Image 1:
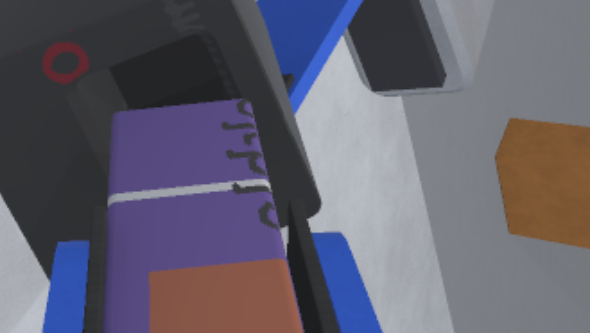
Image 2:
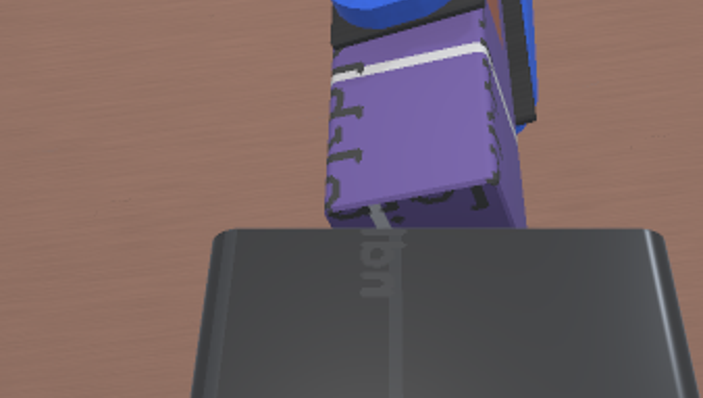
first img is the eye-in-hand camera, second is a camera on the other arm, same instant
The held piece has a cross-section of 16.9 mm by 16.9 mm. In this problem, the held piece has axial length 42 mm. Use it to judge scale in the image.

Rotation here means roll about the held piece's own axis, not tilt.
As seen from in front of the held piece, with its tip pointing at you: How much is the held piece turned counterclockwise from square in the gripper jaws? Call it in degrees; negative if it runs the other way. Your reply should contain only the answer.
-4.7
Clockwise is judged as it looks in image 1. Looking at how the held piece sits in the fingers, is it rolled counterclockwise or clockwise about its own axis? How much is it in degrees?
Counterclockwise, 4.7°
